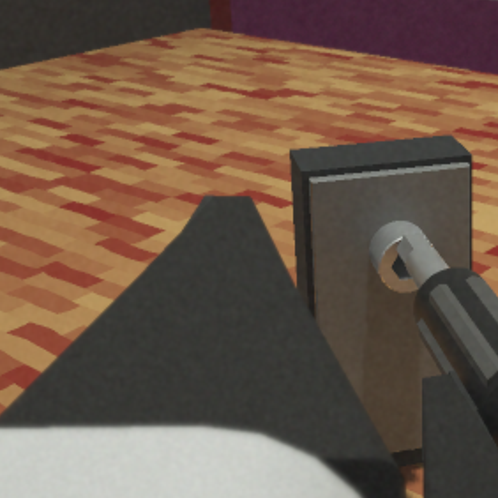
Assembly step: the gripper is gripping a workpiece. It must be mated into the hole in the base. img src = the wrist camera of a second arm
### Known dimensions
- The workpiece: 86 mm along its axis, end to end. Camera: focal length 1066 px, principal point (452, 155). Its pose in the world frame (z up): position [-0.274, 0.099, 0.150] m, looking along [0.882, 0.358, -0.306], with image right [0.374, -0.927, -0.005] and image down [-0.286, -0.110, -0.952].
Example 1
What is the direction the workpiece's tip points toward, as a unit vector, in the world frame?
[0.77, 0.63, 0.01]
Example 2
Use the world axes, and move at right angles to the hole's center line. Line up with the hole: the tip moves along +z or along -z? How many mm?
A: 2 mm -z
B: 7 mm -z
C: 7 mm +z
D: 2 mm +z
B
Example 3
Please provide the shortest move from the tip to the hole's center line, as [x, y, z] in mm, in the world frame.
[-0.1, 0.1, -6.6]
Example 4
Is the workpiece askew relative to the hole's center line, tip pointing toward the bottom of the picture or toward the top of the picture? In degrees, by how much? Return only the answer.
Up, 1 deg
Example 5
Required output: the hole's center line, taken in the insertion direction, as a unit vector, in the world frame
[0.78, 0.63, 0.00]
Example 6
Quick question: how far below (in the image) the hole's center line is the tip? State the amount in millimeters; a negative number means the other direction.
-7
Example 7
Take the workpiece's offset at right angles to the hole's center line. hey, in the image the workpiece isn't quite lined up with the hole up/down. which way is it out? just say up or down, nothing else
up
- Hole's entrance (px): (408, 264)
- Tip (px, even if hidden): (412, 246)
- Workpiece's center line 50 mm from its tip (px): (472, 334)
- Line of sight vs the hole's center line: 27 deg
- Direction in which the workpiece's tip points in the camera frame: [-0.30, -0.30, 0.91]
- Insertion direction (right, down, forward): [-0.29, -0.29, 0.91]
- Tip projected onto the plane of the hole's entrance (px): (408, 241)
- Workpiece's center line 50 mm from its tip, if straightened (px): (471, 332)
